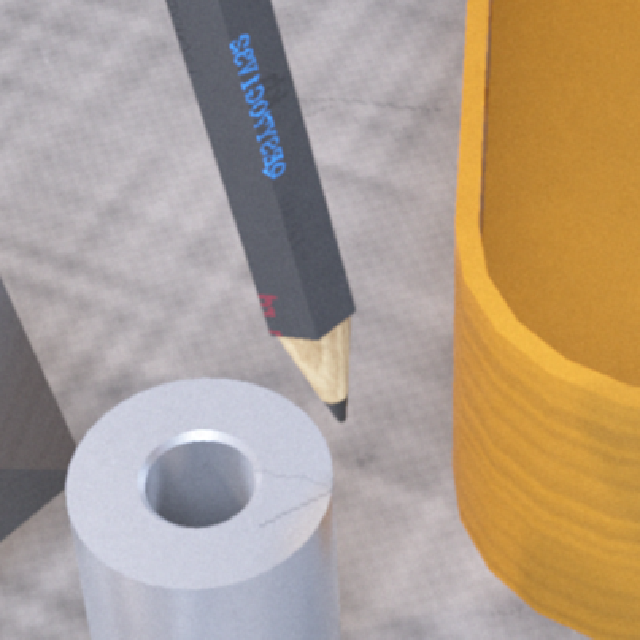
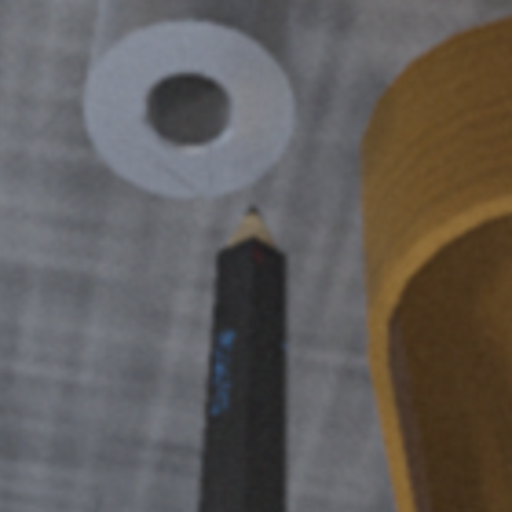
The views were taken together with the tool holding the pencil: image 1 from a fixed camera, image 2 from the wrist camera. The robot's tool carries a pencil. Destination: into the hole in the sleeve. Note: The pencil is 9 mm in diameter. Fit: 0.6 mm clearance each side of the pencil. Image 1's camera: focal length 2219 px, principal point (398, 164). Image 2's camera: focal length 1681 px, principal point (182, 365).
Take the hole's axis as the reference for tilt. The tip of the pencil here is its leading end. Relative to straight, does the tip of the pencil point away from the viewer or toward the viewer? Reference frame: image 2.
away
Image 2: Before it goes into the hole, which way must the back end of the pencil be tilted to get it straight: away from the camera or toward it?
The back end must be tilted 10° away from the camera.
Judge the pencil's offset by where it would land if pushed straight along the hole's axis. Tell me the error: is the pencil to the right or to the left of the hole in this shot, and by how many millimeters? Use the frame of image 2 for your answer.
To the right, 8.1 millimeters
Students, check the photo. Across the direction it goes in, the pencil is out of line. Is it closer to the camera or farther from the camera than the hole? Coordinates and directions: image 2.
Farther
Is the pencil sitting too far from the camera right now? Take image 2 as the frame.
Yes
